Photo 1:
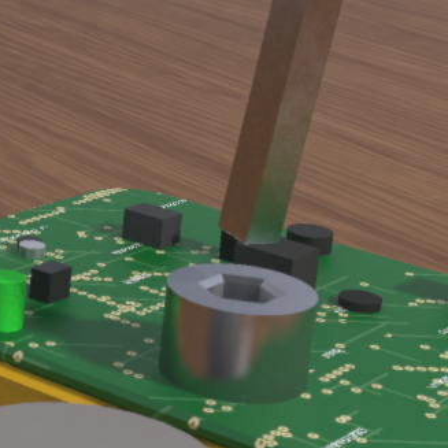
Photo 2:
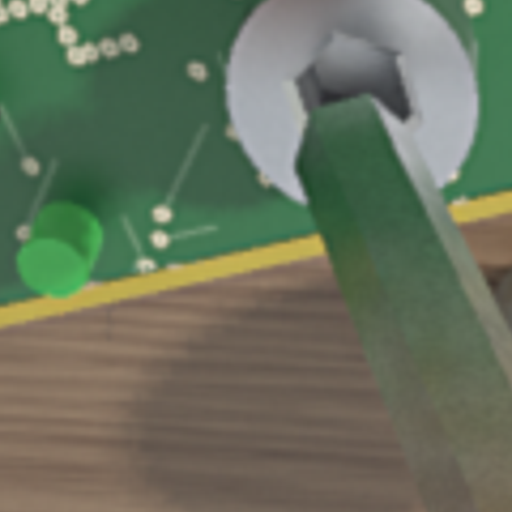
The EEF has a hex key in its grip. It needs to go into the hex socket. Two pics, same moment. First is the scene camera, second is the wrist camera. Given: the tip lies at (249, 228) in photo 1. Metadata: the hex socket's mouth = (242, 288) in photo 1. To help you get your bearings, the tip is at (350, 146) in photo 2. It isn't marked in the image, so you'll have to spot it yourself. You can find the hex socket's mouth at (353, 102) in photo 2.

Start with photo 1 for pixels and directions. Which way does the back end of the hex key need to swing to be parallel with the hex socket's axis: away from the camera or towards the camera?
away

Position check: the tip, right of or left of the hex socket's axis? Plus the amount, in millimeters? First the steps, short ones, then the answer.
Tip at (249, 228), hex socket at (242, 288)
Gap along the axis ≈ 8.7 mm
Pushed straight in, it lands at (243, 288)
Its miss has a component of 1.3 px right
Scale that way ≈ 7.48 px/mm
Offset = 1.3 / 7.48 = 0.2 mm
Final answer: right, 0.2 mm

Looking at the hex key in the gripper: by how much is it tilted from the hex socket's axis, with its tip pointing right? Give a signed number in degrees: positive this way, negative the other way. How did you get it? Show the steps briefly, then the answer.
Tip at (249, 228)
30 mm back along its center line: (298, 34)
If it were straight, that would be at (273, 11)
The difference has a component of 27.1 px right
At about 7.91 px/mm, that's 27.1 / 7.91 = 3.4 mm
Its back end leans asin(3.4 / 30) = 7° that way, so its tip points left
Final answer: -7

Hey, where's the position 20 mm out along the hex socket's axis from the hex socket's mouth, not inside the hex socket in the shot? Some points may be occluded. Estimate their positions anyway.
(257, 147)

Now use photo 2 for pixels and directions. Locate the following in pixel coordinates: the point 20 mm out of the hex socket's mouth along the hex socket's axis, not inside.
(340, 213)

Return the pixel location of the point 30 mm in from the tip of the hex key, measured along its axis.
(457, 386)

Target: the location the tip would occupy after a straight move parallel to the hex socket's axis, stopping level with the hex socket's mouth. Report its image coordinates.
(355, 101)
